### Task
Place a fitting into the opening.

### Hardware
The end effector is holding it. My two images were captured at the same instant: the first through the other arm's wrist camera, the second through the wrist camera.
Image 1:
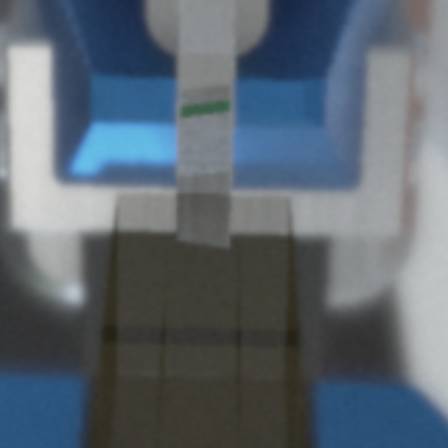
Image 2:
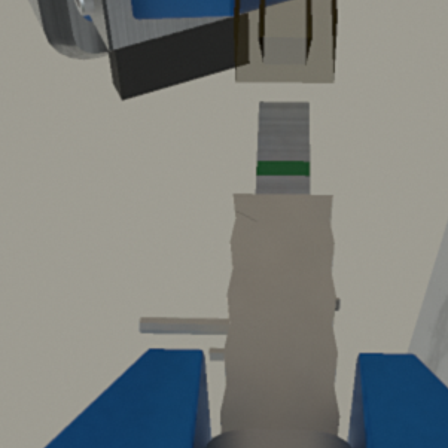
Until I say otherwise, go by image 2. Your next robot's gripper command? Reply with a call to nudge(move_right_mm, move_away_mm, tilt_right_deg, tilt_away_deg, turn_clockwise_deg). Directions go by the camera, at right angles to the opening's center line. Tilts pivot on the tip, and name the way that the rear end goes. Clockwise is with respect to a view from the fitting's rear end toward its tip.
nudge(0.0, 0.0, 0, 0, 0)
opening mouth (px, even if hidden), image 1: (201, 289)
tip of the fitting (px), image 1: (203, 209)
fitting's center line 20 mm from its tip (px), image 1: (206, 69)
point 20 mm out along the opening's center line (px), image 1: (205, 125)
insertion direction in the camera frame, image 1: [-0.04, 0.37, -0.93]
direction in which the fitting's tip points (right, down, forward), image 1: [-0.04, 0.37, -0.93]
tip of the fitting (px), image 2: (284, 112)
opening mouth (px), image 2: (284, 51)
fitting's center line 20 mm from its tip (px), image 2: (281, 283)
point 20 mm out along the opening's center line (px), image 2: (282, 201)
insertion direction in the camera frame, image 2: [0.04, -0.75, 0.66]
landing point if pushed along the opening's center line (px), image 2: (284, 51)
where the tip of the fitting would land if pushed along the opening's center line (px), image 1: (201, 289)
